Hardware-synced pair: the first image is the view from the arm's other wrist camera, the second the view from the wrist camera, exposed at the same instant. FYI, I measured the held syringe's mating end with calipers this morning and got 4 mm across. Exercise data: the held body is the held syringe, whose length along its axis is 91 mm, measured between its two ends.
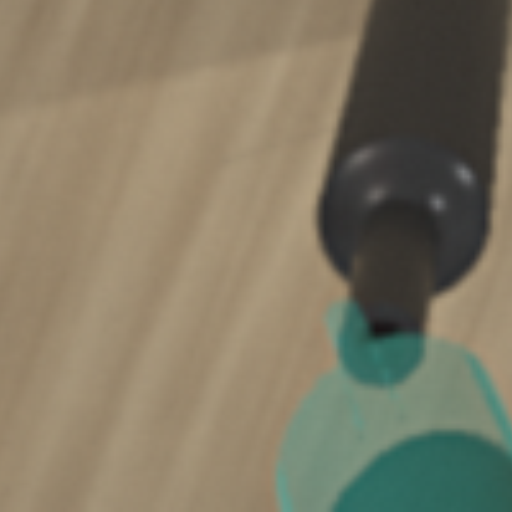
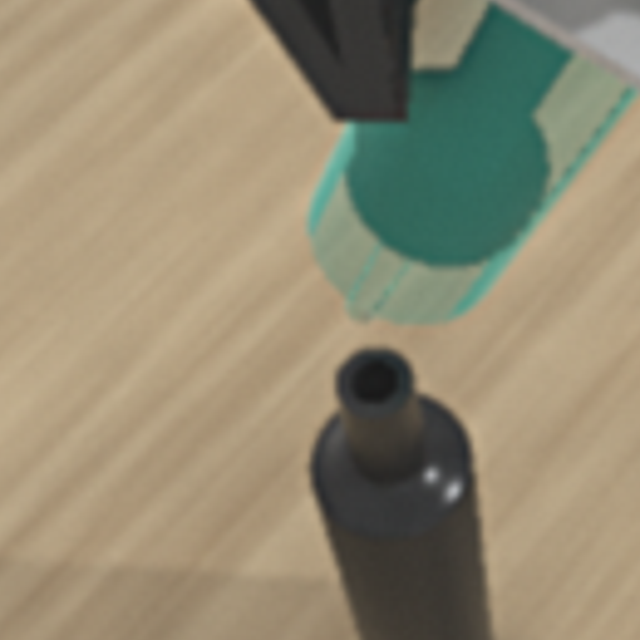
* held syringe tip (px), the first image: (342, 314)
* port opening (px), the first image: (381, 345)
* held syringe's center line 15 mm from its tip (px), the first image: (377, 410)
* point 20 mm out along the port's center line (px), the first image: (355, 489)
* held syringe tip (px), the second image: (360, 309)
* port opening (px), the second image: (374, 381)
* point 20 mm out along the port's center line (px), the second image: (356, 293)
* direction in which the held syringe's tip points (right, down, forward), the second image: [-0.33, 0.43, 0.84]
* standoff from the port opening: 4.3 mm
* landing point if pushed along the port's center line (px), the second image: (364, 327)
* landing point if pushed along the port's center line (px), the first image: (347, 287)
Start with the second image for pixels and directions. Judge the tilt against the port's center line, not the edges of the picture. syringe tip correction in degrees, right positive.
18
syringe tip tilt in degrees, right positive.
-18
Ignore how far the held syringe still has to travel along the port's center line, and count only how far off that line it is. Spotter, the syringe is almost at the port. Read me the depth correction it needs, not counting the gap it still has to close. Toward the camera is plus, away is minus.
+7.0 mm
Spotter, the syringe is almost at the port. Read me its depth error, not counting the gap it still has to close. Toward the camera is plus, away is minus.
-7.0 mm
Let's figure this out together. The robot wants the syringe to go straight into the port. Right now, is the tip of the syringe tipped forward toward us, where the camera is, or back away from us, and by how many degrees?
Back away from us, 10 degrees.
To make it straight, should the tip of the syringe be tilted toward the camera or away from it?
The tip should be tilted 10° toward the camera.
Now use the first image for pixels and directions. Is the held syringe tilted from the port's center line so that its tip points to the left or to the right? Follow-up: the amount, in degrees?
20° left
